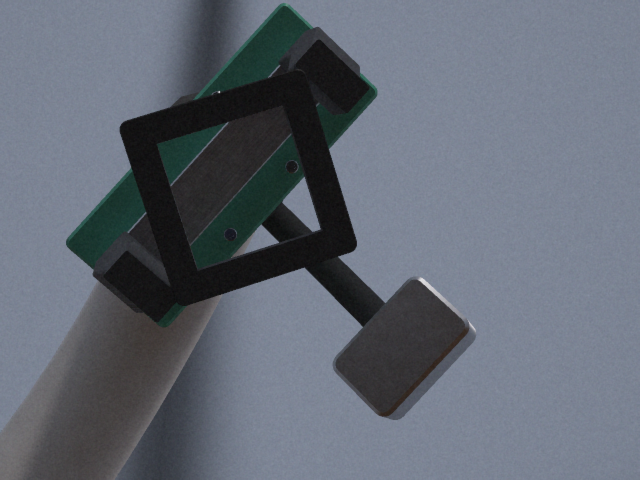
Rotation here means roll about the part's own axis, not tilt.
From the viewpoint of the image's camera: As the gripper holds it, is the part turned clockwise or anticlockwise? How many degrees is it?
Clockwise, 30.4 degrees
